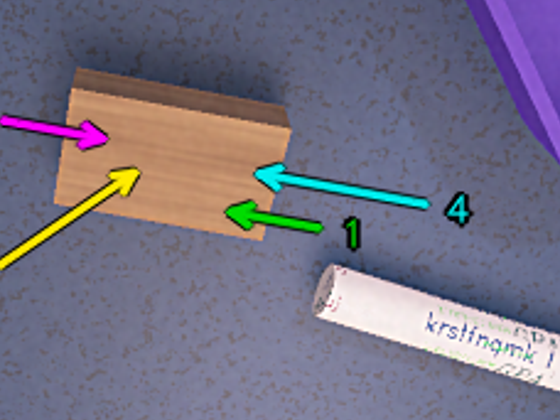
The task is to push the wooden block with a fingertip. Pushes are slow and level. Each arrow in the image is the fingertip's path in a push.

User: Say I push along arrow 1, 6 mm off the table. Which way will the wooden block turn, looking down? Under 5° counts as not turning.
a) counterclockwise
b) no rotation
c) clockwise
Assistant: c
